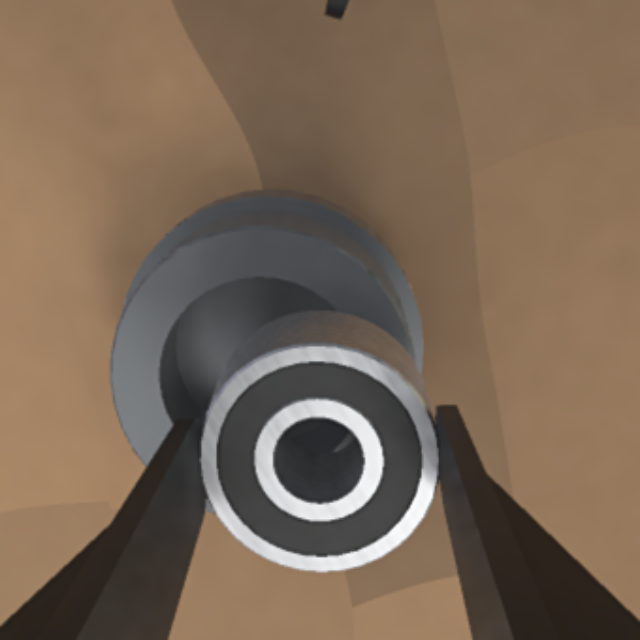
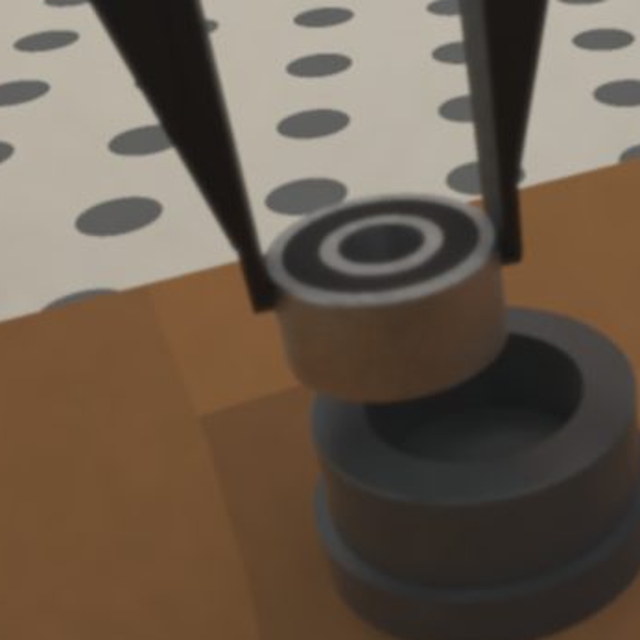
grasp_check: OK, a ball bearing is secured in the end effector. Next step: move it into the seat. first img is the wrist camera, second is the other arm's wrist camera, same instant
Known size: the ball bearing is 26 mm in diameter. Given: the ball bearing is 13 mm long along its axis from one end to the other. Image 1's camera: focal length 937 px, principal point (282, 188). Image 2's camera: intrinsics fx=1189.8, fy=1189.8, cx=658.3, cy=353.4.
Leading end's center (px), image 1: (320, 415)
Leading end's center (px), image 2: (398, 337)
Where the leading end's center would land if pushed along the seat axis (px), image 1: (322, 390)
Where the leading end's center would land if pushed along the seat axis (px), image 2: (409, 396)
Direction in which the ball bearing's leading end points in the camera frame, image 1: [0.06, -0.15, 0.99]

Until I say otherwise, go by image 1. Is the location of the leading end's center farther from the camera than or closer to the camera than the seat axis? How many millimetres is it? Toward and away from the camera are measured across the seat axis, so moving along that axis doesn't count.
0 mm
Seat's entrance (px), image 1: (261, 378)
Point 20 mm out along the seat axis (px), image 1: (245, 437)
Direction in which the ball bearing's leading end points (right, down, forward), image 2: [0.03, 0.83, 0.56]
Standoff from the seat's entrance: 9 mm
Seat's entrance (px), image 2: (475, 392)

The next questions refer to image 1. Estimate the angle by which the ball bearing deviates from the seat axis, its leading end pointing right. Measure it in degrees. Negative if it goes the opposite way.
0

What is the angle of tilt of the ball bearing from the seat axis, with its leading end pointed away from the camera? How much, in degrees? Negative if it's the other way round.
-1
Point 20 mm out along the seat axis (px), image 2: (455, 251)
